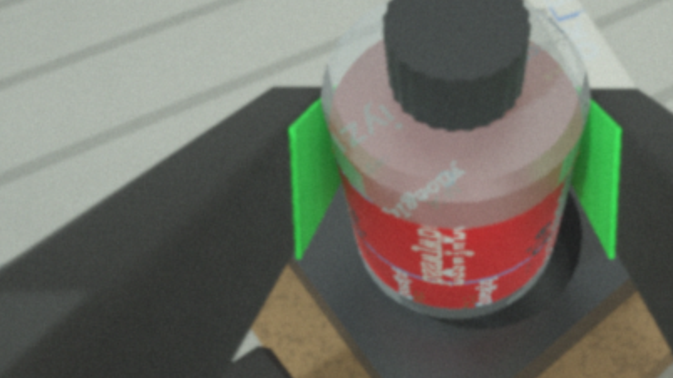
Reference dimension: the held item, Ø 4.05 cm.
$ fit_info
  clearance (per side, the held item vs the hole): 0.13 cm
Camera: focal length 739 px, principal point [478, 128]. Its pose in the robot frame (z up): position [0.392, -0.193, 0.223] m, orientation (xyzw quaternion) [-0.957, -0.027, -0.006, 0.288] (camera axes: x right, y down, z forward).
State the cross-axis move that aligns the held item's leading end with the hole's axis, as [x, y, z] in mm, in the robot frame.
[4.9, 0.9, 0.0]
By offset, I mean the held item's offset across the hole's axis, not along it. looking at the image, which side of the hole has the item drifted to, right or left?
left
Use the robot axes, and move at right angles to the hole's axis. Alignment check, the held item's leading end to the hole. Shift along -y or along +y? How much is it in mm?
1 mm +y
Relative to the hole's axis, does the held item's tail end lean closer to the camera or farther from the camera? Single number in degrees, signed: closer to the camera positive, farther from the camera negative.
0
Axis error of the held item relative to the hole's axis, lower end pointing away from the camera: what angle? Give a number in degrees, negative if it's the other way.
0
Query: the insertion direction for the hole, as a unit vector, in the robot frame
[0.00, 0.00, -1.00]
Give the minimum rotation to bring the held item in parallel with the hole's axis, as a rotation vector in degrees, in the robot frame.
[0, 0, 0]
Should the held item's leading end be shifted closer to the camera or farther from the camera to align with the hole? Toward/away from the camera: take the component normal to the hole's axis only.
farther
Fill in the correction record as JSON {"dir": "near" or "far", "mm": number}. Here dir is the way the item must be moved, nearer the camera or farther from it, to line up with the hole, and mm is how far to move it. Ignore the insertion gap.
{"dir": "far", "mm": 1}
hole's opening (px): [479, 228]
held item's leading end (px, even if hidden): [456, 226]
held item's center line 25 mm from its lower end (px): [456, 164]
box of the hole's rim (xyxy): [376, 141, 581, 329]
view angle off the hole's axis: 26 degrees
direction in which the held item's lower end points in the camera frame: [-0.03, 0.55, 0.83]
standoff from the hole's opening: 2 mm
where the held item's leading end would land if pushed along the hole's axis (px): [456, 230]
